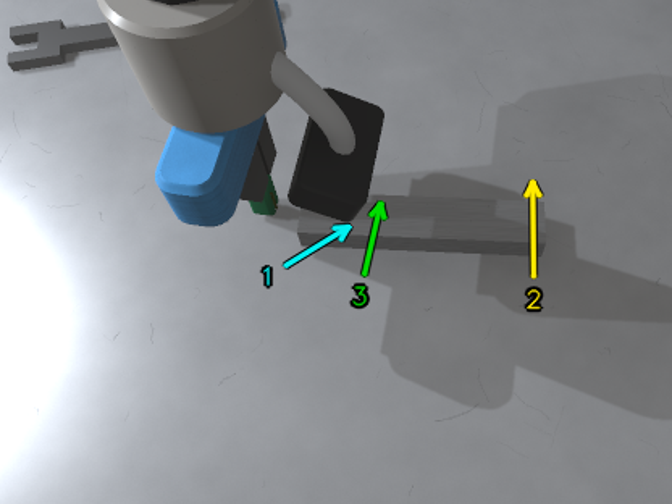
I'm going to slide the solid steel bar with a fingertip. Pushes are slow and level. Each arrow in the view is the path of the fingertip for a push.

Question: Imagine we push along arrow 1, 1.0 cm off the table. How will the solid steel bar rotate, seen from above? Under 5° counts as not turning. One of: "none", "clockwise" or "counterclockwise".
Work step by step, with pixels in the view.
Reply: The push goes from (286, 265) to (348, 226).
In the view, it goes mostly right.
The center of mass is at (421, 224).
The push's line passes above the center of mass.
Pushing right, above the center of mass, turns it clockwise.
Answer: clockwise
